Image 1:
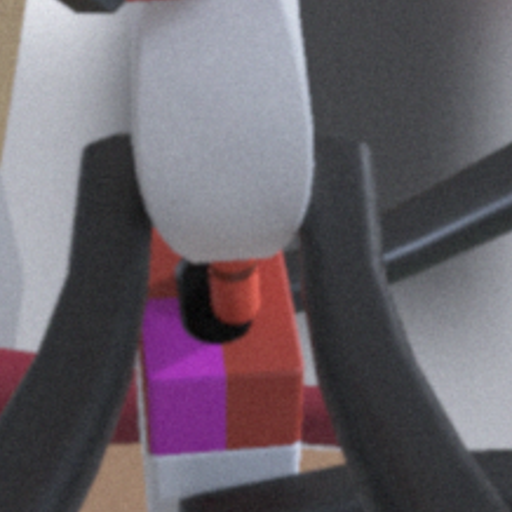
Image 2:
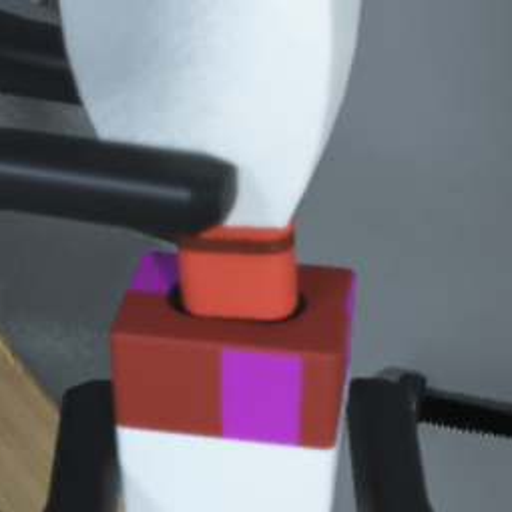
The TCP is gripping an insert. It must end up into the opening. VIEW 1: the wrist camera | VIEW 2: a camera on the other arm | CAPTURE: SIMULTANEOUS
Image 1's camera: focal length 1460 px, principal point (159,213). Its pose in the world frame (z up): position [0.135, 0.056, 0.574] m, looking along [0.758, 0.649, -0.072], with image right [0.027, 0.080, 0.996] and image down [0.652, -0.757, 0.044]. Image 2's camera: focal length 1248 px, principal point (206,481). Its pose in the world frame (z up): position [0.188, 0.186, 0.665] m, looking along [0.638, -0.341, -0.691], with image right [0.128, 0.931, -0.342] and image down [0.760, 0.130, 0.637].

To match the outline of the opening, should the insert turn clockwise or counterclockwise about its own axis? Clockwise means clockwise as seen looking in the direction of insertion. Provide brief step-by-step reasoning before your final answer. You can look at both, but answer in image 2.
Across its tip, its midline runs from (187,303) to (293,308)
Matched to the opening, that would run from (186,304) to (294,306)
So it's rolled about 4° clockwise
Final answer: counterclockwise
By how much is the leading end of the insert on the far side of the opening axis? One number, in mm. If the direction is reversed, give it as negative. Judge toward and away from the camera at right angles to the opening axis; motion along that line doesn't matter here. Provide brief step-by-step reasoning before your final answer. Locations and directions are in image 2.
Image 2: tip at (240,305), opening at (236,299)
Image 1: tip at (234,282), opening at (213,295)
Let g be the gap along the axis, d the offset away from image 2's camera, and s the offset to the right in image 2
s ≈ 0.4 mm
In image 2 it looks -0.6 mm out along the axis: 0.83 g + 0.55 d = -0.6
In image 1 it looks 2.2 mm across the axis (right is positive): -0.96 d - 0.27 s = 2.2
Solving: g = 0.9 mm, d = -2.4 mm
Final answer: -2.4
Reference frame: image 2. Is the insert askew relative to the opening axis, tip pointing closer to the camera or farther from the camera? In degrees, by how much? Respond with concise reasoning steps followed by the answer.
If it were straight, the insert would be seen about 56° from end-on
It's seen about 61° from end-on
Its rear end leans 61 - 56 = 5° farther from the camera, so its tip points closer to the camera
Final answer: closer, 5°
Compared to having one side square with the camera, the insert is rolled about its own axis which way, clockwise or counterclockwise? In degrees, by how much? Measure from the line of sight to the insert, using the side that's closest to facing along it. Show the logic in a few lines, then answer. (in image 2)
Across its tip, its midline runs from (187,303) to (293,308)
Square to the camera, that would run from (185,310) to (294,301)
So it's rolled about 16° clockwise
Final answer: clockwise, 16°
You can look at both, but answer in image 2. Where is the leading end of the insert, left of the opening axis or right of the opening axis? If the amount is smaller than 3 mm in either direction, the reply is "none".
none
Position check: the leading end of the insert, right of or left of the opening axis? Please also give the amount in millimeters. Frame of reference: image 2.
right, 0.4 mm
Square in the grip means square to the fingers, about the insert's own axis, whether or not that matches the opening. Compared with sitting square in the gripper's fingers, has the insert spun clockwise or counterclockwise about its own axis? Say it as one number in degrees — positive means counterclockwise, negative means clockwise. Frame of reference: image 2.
3
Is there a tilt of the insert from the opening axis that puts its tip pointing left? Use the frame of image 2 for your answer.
no
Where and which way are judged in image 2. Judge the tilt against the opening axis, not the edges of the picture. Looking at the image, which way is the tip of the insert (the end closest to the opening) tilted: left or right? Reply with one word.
right
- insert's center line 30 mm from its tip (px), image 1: (217,58)
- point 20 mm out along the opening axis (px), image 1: (212,141)
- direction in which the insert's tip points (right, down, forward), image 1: [0.09, 0.67, 0.74]
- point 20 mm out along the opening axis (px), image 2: (236,102)
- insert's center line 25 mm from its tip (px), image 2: (218,38)
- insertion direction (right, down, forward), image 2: [0.01, 0.74, 0.67]
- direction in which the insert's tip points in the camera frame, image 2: [0.09, 0.79, 0.60]
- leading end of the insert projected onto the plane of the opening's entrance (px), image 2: (240,313)
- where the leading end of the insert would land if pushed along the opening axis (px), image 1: (234,288)
